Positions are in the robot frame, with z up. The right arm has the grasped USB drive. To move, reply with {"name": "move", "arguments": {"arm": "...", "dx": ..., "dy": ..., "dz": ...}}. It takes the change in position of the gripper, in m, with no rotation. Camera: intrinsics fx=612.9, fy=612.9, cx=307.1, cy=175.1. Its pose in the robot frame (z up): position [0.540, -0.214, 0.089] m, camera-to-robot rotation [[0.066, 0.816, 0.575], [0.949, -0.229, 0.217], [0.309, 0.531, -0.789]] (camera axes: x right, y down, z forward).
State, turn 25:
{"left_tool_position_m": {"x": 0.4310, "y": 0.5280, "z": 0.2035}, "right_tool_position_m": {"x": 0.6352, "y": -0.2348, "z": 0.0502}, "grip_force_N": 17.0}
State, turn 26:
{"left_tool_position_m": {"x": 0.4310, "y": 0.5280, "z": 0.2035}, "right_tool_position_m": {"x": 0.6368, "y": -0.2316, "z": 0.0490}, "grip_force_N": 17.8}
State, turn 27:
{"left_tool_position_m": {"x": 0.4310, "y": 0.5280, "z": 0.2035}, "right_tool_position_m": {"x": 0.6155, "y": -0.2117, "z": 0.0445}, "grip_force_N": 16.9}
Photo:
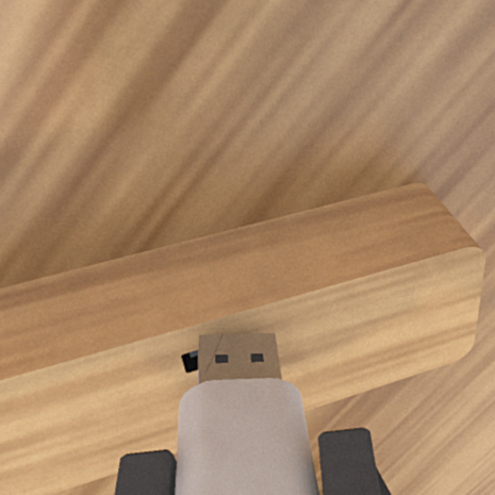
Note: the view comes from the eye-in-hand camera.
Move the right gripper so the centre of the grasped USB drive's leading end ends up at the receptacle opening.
{"name": "move", "arguments": {"arm": "right", "dx": 0.0039, "dy": -0.0028, "dz": -0.0024}}
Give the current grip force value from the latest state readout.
16.9 N
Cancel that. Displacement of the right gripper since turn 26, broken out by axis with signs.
{"x": -0.0213, "y": 0.0199, "z": -0.0045}
